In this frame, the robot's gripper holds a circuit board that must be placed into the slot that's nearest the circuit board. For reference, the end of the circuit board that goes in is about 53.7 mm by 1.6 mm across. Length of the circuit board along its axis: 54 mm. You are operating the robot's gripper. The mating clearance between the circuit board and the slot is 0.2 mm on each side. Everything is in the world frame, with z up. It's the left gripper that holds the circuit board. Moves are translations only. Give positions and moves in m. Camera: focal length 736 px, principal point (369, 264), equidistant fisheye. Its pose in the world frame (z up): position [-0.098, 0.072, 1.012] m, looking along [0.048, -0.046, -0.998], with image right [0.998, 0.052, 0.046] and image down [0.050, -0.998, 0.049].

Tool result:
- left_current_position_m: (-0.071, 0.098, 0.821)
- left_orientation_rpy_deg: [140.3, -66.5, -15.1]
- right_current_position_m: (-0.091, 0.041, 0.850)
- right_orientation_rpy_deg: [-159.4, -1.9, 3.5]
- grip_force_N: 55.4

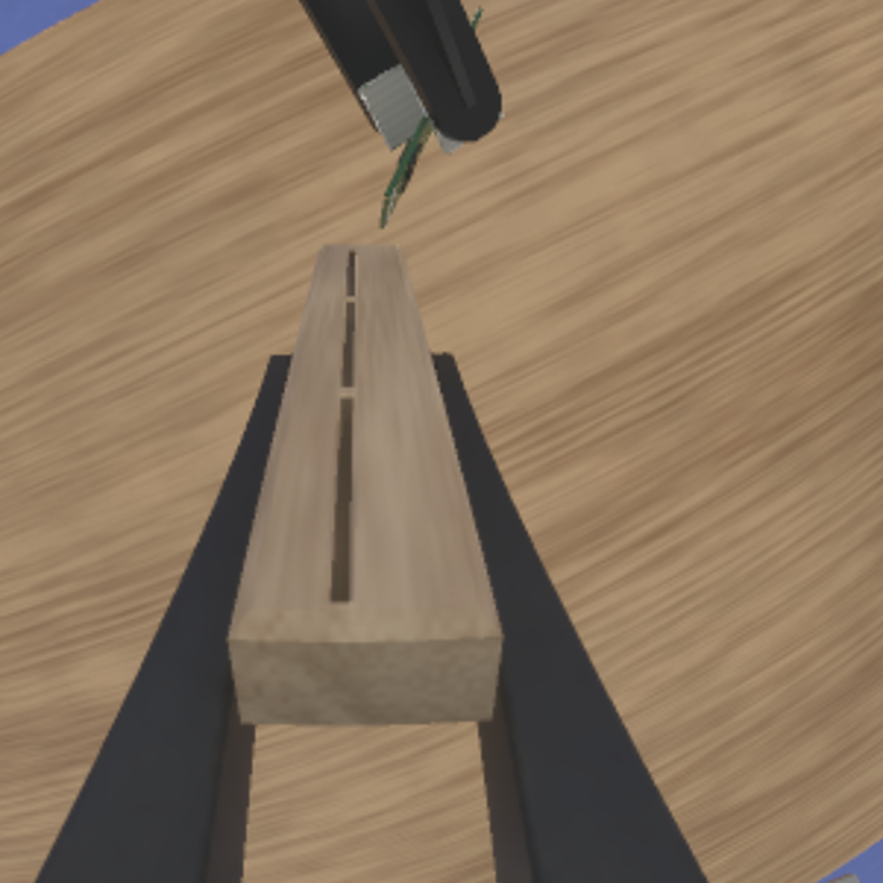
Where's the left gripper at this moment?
(-0.071, 0.098, 0.821)
